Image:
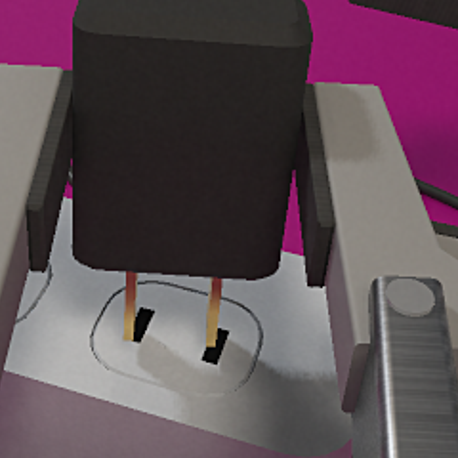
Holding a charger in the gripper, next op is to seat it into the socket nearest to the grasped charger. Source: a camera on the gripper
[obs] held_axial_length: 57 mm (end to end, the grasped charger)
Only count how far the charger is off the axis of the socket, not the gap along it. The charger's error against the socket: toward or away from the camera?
Toward

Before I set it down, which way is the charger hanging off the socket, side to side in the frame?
Left

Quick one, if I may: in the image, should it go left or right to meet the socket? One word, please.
right

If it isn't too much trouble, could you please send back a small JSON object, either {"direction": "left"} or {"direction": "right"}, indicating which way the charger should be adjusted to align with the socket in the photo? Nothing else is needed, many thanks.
{"direction": "right"}

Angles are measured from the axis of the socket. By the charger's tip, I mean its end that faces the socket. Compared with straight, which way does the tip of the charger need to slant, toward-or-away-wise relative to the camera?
Away from the camera

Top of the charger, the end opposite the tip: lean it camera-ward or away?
Camera-ward

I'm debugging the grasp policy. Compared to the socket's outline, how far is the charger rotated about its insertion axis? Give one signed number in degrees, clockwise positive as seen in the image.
-16.0°

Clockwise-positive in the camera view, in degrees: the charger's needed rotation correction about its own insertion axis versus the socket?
16.0°
